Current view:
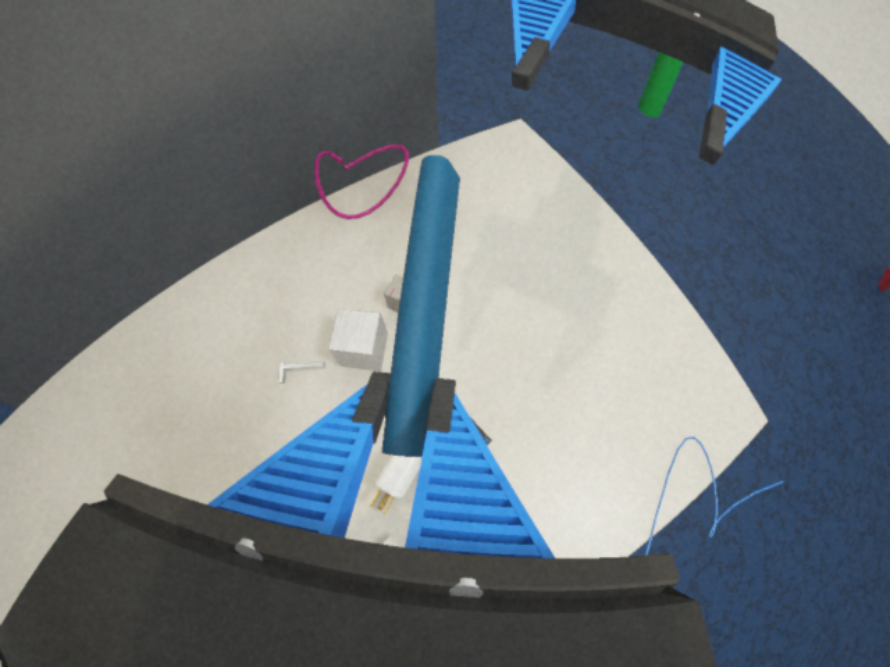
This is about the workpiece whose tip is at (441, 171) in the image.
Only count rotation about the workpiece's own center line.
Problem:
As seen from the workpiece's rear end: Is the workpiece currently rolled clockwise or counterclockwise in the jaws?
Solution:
Counterclockwise
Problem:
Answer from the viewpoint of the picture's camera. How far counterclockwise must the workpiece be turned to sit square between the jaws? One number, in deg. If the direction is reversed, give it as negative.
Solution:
-21
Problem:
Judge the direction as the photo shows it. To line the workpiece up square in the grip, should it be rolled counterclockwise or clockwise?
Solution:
Clockwise
